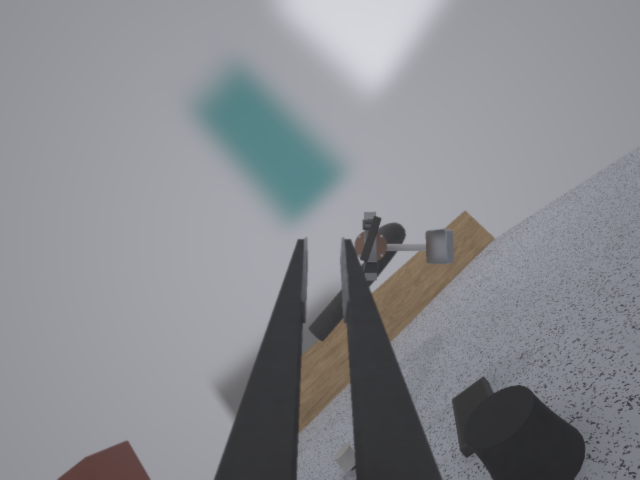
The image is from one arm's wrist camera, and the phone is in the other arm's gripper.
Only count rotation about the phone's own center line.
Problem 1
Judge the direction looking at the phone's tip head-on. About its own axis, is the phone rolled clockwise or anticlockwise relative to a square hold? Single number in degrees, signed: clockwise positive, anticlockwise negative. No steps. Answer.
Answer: 19
